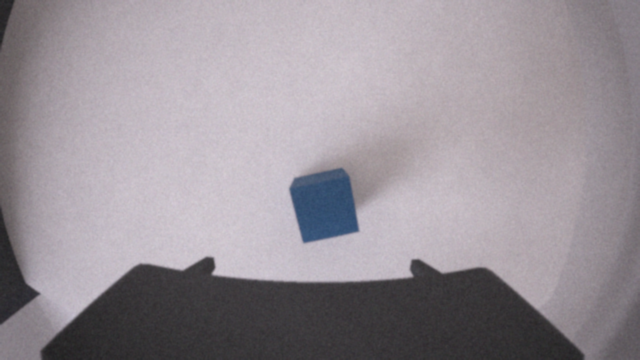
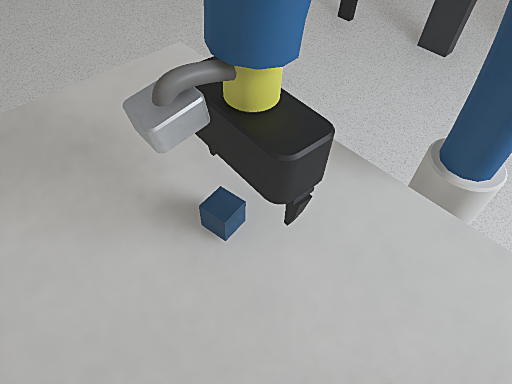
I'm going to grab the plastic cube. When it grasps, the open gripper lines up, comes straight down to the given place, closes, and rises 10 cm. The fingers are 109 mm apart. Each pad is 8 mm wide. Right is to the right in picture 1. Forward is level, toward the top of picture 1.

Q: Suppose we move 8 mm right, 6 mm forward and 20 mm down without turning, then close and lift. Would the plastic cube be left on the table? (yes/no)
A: yes
